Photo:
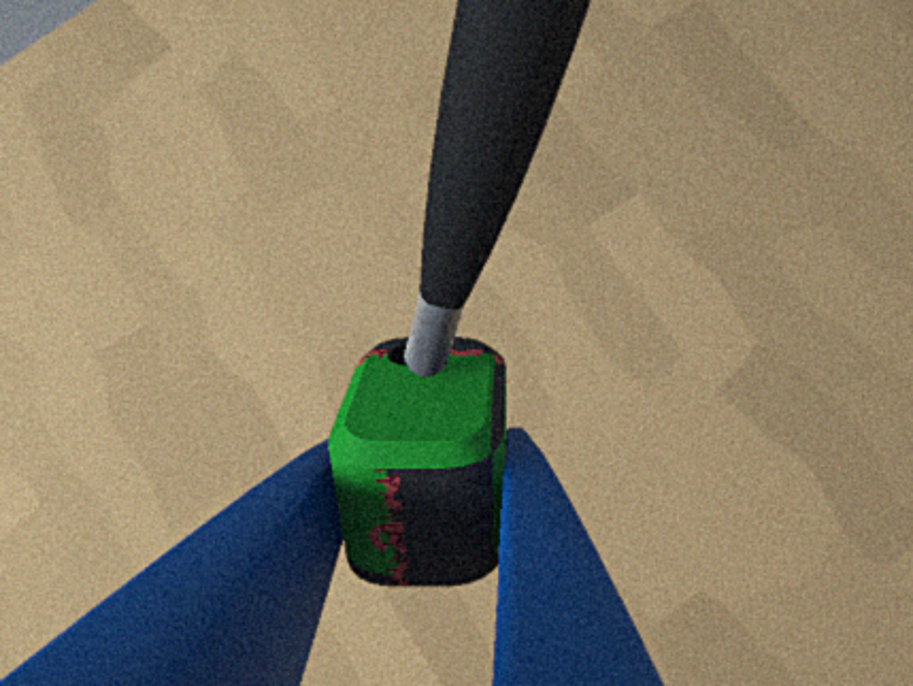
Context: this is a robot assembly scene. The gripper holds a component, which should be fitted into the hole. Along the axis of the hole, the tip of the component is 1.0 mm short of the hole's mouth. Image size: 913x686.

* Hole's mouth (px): (410, 353)
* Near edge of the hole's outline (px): (411, 364)
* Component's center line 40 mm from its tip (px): (503, 75)
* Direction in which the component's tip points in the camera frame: [-0.27, 0.68, 0.68]
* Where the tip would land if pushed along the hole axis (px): (425, 370)
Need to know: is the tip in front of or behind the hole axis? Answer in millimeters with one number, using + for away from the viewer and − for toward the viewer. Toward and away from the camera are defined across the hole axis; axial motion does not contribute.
-4.6
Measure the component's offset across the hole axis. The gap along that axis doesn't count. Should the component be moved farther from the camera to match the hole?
Yes
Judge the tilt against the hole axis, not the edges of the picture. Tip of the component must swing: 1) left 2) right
2
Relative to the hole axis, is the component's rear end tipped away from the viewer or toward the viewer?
Toward
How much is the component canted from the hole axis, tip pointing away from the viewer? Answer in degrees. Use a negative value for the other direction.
19.4
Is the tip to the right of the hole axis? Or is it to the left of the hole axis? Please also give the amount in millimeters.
Right, 1.7 mm
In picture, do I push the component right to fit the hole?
No
